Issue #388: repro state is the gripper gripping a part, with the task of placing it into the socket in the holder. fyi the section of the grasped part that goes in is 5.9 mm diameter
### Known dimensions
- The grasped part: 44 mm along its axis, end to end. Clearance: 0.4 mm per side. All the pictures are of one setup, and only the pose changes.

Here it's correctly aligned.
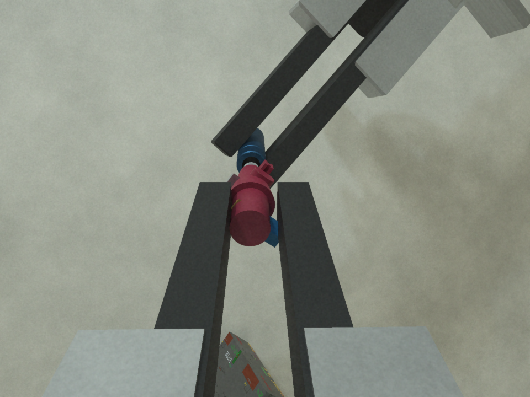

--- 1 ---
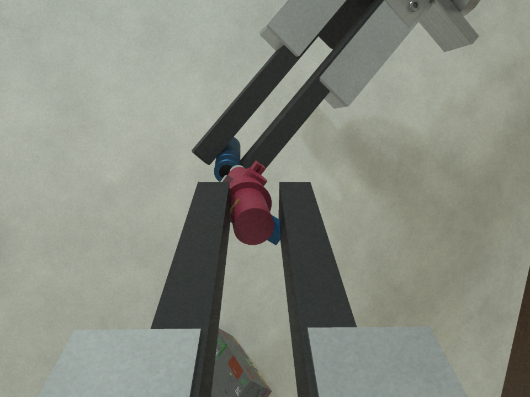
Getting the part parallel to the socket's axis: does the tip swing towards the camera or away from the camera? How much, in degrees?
2° towards
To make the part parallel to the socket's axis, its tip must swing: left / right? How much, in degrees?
6° right
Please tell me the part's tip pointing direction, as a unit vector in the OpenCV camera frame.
[-0.16, -0.38, 0.91]
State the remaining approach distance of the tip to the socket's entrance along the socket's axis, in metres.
0.0215 m

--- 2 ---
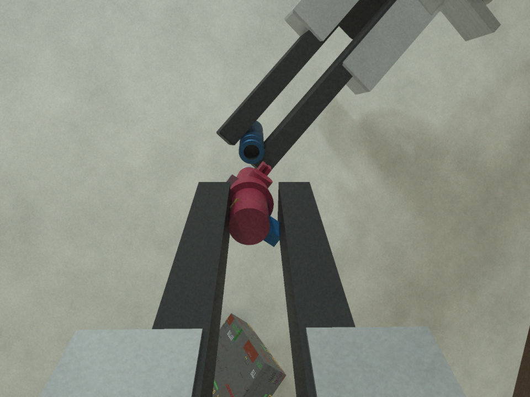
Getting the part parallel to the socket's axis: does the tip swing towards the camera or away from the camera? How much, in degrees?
2° towards
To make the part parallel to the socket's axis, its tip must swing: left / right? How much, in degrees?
1° right
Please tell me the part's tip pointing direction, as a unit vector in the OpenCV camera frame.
[-0.04, -0.37, 0.93]
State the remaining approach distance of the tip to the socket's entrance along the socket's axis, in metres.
0.0293 m
